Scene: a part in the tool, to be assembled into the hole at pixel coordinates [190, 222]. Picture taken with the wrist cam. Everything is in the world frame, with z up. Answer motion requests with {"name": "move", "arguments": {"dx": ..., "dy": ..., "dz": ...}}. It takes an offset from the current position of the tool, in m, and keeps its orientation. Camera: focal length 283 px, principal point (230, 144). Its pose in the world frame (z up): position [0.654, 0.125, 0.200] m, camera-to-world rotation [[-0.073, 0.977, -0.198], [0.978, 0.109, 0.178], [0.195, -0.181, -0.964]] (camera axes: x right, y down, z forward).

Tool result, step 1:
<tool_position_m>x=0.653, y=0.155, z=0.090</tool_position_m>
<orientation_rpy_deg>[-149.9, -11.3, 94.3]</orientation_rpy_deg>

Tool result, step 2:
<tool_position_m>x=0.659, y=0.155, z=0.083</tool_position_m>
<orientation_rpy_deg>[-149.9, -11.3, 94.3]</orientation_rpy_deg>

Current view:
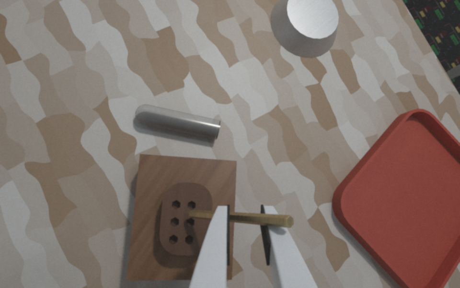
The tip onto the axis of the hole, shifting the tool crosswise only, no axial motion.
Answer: {"name": "move", "arguments": {"dx": 0.005, "dy": 0.000, "dz": 0.000}}
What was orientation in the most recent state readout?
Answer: [-149.9, -11.3, 94.3]
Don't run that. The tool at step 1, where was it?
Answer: x=0.653, y=0.155, z=0.090
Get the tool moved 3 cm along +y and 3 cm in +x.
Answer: {"name": "move", "arguments": {"dx": 0.030, "dy": 0.030, "dz": 0.000}}
